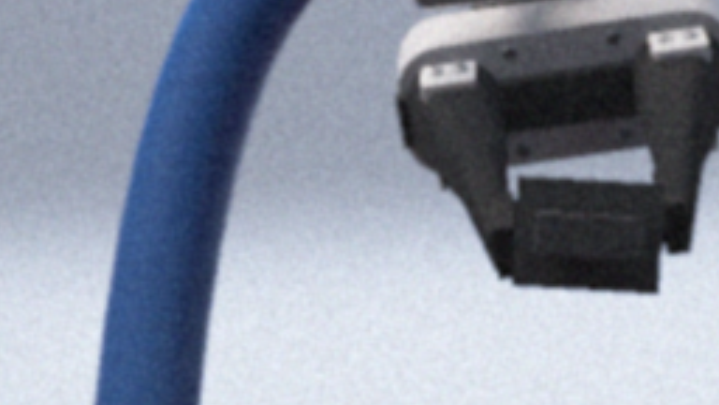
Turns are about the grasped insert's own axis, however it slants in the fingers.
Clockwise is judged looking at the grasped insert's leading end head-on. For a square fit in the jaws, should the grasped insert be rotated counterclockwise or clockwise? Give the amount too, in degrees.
Counterclockwise, 11°
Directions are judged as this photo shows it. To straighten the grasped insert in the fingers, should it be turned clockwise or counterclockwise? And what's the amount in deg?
Counterclockwise, 11°
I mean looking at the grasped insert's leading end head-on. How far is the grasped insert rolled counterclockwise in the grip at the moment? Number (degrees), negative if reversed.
-11
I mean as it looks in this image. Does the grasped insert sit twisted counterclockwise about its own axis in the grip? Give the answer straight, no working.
No
